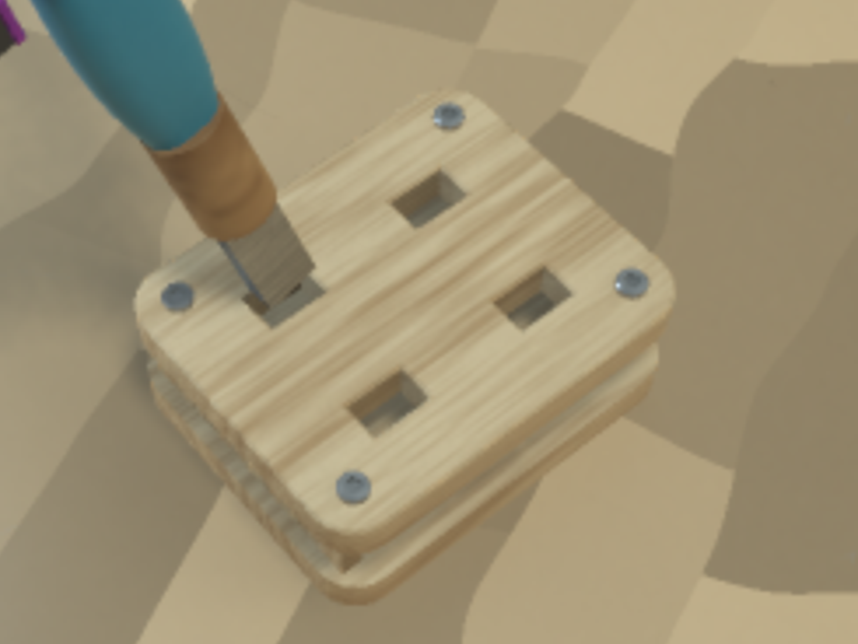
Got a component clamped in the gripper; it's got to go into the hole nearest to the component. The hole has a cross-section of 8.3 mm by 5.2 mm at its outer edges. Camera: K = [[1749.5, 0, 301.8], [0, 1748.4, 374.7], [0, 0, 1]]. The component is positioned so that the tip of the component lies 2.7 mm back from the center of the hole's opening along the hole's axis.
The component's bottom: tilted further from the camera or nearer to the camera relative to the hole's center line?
nearer
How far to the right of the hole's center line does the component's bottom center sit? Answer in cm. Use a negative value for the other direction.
-0.01
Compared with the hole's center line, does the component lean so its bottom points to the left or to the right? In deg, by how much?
right, 18.6°
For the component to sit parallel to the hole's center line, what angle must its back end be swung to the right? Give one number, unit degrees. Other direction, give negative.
18.6
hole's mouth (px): (285, 294)
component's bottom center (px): (283, 279)
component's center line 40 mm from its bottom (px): (140, 55)
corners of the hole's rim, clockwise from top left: (245, 299), (299, 262), (326, 290), (271, 327)
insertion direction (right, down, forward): [0.03, 0.51, 0.86]
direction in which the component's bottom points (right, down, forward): [0.36, 0.53, 0.77]
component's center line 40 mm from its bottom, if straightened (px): (266, 55)
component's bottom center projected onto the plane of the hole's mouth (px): (284, 292)
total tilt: 19.2°
